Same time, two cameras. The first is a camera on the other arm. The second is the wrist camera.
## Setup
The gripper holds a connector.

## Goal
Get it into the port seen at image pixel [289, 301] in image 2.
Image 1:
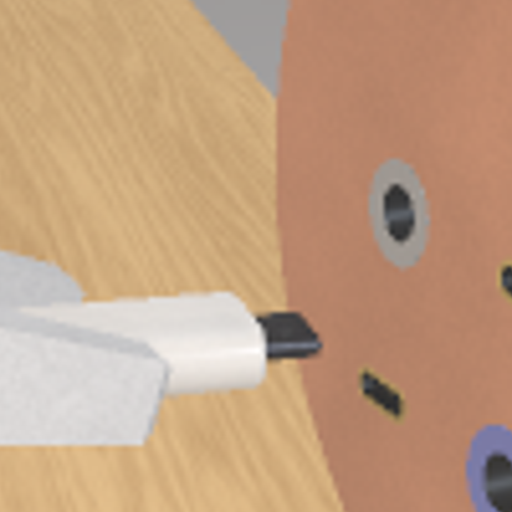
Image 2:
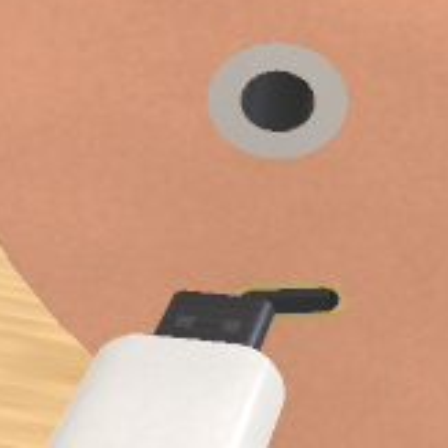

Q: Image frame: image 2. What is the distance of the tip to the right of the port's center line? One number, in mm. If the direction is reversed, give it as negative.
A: -5.1
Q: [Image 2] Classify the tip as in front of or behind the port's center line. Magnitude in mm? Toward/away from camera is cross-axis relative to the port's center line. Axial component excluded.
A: in front, 5.9 mm
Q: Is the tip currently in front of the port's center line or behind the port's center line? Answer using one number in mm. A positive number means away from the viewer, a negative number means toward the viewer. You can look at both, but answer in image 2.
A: -5.9
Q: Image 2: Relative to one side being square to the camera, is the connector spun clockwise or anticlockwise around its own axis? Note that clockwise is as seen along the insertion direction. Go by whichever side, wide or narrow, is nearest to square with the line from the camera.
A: anticlockwise
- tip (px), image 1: (308, 333)
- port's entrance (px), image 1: (381, 394)
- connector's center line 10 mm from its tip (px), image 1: (219, 341)
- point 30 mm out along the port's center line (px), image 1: (131, 444)
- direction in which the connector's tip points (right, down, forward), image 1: [0.95, -0.12, 0.29]
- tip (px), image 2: (224, 304)
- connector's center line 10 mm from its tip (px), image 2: (177, 406)
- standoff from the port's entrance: 7.4 mm
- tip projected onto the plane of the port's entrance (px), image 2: (237, 239)
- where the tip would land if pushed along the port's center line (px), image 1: (367, 323)
